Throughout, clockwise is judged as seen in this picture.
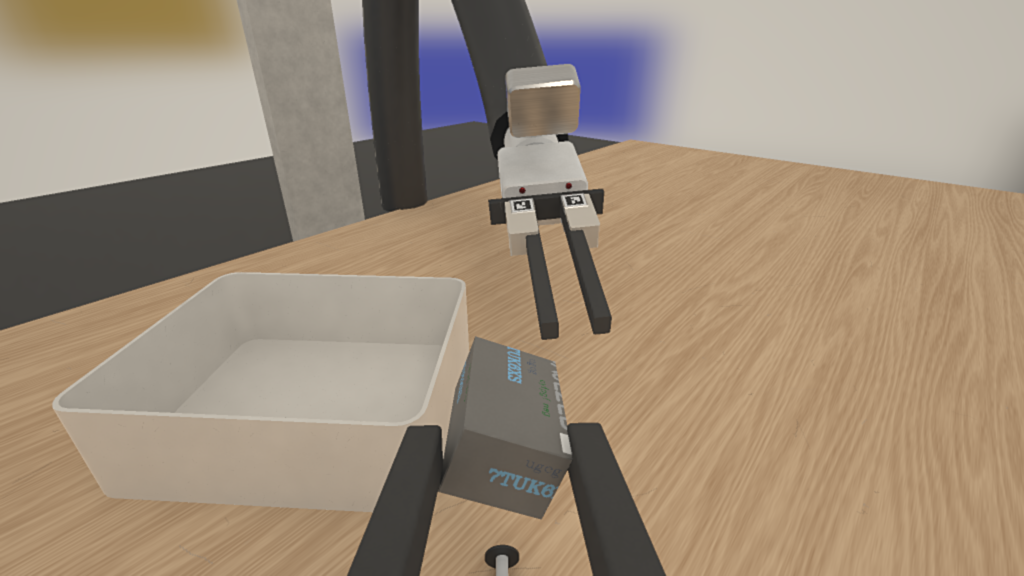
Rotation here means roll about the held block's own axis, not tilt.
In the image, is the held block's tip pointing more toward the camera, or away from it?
Away
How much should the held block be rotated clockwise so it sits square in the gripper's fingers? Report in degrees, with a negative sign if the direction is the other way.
-20.5
